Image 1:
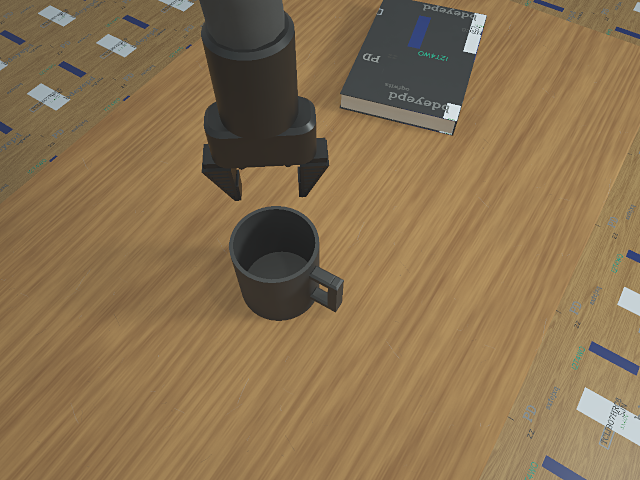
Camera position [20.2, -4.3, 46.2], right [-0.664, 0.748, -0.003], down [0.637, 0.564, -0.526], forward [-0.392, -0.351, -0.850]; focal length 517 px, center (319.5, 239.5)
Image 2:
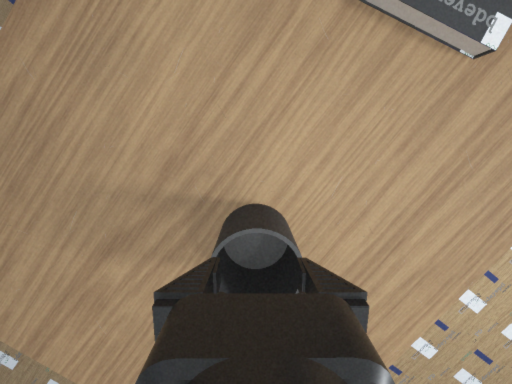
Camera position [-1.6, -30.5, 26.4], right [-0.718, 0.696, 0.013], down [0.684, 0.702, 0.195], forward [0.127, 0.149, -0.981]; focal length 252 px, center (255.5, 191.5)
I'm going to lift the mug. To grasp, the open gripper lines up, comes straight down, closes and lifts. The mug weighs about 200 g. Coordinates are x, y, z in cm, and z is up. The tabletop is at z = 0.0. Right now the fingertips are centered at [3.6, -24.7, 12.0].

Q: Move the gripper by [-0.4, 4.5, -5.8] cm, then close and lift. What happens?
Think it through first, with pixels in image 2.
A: Open fingertips: [268, 268] and [322, 268]
Their height above the table: 6.2 cm
Way in: clear.
The fingers overlap it by 1.8 cm from their tips.
Width at the pads: 0.5 cm
Once gripped, the pads press on it about 10° from head-on.
Weight: about 200 g
Center of mass: [260, 253], 3.2 cm horizontally from the middle of where it's gripped
The pads can hold that.
Answer: It's held firmly, and lifts cleanly.

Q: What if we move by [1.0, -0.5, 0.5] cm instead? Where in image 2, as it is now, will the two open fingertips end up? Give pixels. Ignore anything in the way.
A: [201, 280] and [279, 280]

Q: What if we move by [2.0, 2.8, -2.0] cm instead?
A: [233, 299] and [297, 299]

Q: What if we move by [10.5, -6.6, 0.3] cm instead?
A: [25, 312] and [102, 312]

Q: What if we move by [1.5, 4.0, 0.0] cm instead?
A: [248, 325] and [320, 325]

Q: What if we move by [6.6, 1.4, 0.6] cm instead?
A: [162, 355] and [236, 355]

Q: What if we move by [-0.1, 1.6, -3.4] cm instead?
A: [242, 260] and [303, 260]

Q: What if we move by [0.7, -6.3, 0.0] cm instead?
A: [135, 206] and [215, 207]

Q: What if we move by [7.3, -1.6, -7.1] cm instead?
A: [162, 271] and [213, 271]
